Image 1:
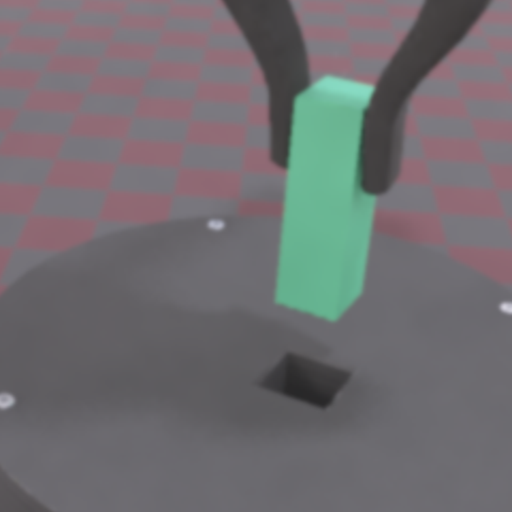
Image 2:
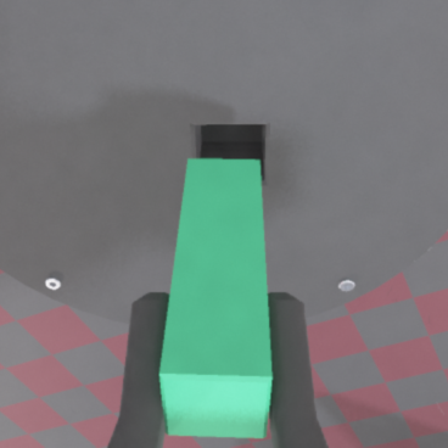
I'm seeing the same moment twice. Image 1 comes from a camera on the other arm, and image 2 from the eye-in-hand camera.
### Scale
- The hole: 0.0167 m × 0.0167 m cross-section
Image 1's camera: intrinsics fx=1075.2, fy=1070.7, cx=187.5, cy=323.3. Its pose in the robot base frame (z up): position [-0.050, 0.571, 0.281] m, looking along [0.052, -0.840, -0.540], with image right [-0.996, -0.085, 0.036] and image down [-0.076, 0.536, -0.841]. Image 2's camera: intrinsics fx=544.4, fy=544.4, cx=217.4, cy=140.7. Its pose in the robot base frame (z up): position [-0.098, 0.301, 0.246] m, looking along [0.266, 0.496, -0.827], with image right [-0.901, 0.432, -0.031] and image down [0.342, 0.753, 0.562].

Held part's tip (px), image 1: (318, 299)
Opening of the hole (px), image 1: (306, 376)
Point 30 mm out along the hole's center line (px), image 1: (319, 262)
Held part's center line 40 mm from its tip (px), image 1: (339, 131)
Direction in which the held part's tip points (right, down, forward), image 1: [-0.04, 0.84, 0.53]
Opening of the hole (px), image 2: (230, 155)
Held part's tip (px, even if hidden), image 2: (223, 185)
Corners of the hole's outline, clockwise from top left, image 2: (194, 126), (266, 126), (264, 183), (197, 183)
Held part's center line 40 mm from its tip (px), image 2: (217, 356)
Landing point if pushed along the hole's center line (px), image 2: (225, 138)
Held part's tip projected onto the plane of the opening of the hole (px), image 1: (310, 364)
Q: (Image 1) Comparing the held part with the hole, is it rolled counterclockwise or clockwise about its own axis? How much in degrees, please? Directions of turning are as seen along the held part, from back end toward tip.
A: Clockwise, 1 degree
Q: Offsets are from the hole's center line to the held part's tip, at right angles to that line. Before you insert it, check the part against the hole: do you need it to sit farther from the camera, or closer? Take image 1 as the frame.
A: Closer
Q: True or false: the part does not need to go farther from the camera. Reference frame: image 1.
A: True
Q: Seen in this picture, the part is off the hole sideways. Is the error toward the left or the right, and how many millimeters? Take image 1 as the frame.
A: Toward the right, 0.7 mm
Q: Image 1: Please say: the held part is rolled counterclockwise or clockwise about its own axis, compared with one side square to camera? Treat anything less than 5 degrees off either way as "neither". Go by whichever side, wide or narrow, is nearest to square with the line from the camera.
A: Clockwise
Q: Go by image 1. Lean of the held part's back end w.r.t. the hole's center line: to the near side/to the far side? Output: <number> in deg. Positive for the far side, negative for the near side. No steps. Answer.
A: 0
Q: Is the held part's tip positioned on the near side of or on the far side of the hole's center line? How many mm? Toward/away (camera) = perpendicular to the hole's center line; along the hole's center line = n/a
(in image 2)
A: Near side, 5.0 mm
